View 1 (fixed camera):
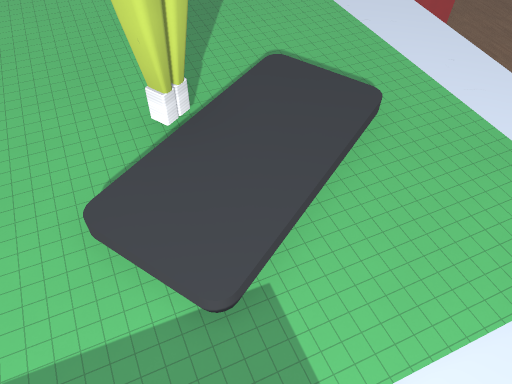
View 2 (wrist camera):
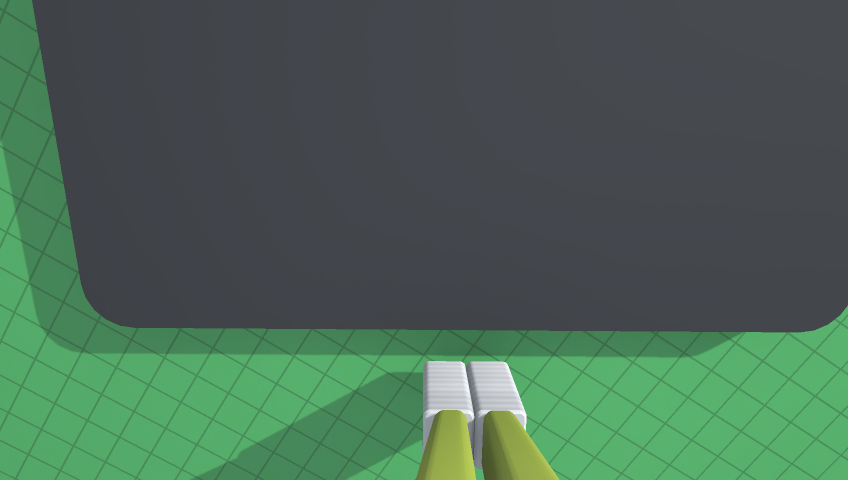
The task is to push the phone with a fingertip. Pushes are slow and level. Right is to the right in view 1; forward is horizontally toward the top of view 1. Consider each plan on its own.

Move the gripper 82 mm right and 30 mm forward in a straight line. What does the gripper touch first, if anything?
The phone

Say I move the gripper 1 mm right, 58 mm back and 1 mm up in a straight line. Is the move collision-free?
No

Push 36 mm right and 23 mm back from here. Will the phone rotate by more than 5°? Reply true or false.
false
